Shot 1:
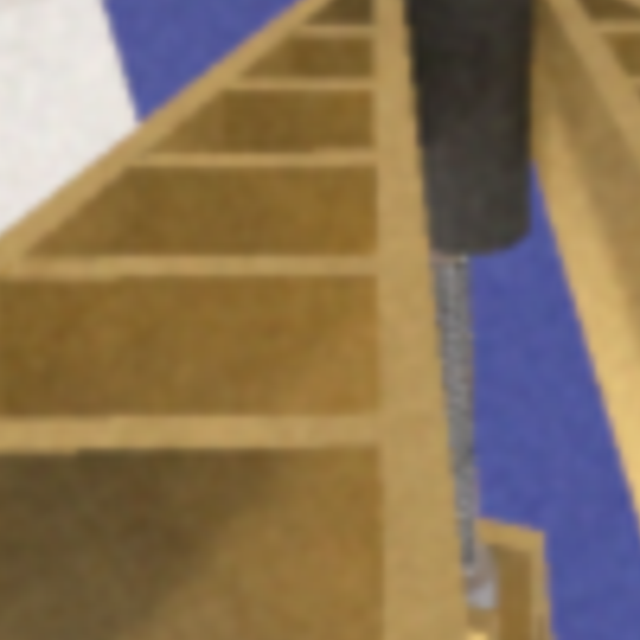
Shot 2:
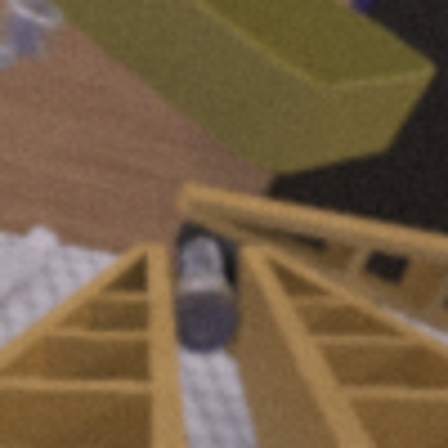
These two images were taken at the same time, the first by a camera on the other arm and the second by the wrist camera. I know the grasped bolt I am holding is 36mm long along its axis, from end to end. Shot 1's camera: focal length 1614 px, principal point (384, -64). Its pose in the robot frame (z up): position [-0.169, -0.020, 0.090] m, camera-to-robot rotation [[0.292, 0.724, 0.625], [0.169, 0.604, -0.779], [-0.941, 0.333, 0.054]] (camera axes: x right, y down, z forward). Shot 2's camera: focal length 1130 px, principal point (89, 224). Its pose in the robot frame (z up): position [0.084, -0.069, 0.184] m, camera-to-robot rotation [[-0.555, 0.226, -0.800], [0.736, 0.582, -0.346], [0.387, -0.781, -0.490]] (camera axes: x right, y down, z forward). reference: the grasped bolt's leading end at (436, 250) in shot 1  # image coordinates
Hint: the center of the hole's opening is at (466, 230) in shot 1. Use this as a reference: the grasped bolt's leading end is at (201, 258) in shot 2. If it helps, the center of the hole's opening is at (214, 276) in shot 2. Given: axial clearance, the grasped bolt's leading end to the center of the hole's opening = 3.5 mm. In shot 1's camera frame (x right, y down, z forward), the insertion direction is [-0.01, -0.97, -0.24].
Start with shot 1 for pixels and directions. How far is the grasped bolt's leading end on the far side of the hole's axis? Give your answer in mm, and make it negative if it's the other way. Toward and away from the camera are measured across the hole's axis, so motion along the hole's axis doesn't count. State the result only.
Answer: 3.4
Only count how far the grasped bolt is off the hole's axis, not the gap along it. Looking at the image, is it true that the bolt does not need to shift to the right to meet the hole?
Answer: No
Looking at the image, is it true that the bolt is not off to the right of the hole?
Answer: Yes
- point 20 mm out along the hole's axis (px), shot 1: (466, 443)
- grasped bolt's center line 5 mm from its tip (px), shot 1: (438, 302)
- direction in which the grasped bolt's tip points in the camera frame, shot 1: [-0.03, -0.96, -0.27]
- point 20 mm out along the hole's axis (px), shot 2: (221, 308)
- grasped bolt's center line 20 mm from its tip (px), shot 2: (201, 289)
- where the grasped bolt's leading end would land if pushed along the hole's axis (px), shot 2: (200, 253)
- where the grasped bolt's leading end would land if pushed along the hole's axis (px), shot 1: (436, 213)
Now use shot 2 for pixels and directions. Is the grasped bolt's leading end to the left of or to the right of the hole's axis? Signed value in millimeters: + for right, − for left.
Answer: -2.2
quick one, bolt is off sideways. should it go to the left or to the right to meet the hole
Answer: to the right
